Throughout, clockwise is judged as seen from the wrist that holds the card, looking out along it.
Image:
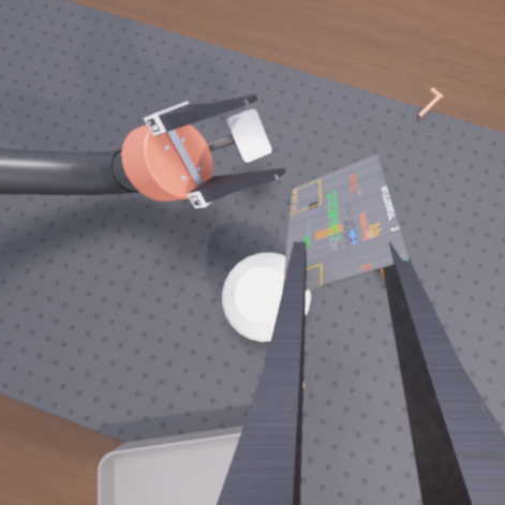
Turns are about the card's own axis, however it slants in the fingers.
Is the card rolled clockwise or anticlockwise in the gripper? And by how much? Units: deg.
25° anticlockwise
